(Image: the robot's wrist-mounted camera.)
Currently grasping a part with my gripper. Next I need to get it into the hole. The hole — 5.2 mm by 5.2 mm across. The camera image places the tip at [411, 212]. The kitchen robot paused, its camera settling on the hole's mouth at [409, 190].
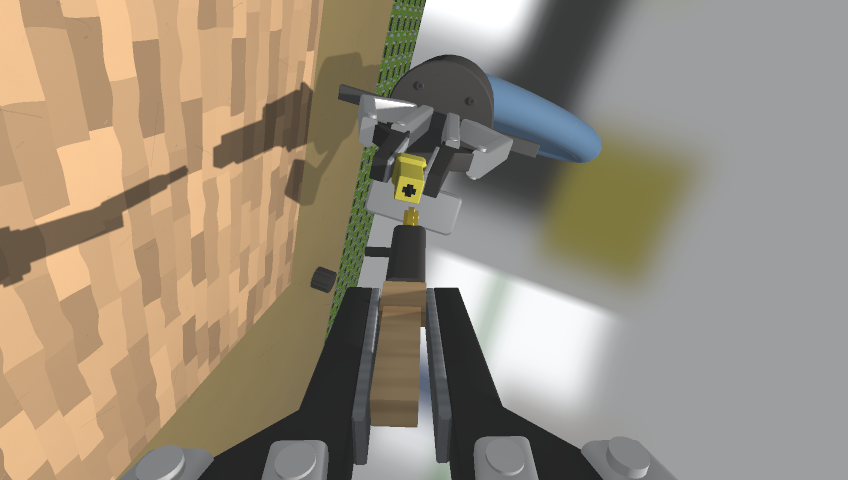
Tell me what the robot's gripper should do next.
Tilt the part's back end 3° right, pivoting on its tip. Turn it 12° clockwise, as seen from its back end. Shift the part 0.7 mm left and 2.4 mm farther from the camera. Then guide it straight in.
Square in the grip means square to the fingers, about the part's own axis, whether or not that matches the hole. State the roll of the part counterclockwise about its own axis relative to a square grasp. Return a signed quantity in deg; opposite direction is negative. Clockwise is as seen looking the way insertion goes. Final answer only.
0
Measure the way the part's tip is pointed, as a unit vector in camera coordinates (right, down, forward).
[0.01, -0.52, 0.86]
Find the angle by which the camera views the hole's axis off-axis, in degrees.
24
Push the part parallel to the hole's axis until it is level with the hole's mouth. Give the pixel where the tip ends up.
[410, 184]
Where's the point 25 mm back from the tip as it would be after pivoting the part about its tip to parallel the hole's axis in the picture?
[412, 255]
